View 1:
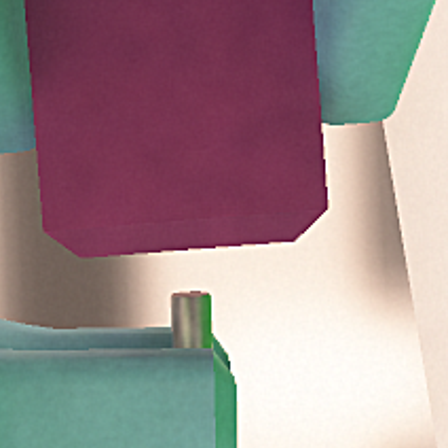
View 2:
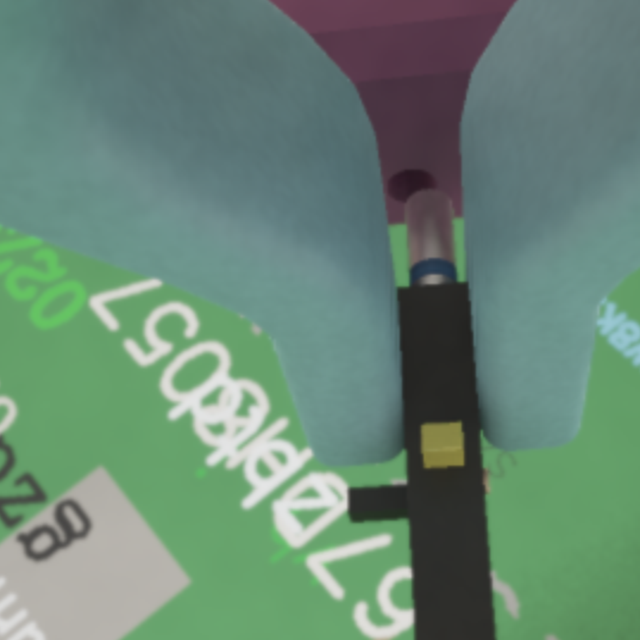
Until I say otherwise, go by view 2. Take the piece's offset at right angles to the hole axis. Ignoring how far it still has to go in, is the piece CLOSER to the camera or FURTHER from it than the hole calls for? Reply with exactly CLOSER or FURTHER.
CLOSER
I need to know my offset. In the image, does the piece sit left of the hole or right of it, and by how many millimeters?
Right of it, 1.3 mm
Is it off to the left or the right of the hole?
right
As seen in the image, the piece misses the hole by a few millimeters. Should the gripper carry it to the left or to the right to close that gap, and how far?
To the left, 1.3 mm
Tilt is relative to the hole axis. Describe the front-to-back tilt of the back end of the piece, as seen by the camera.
Leaning toward the camera
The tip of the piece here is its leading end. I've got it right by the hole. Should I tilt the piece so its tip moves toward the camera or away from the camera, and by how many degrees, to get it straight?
Tip toward the camera, 2°
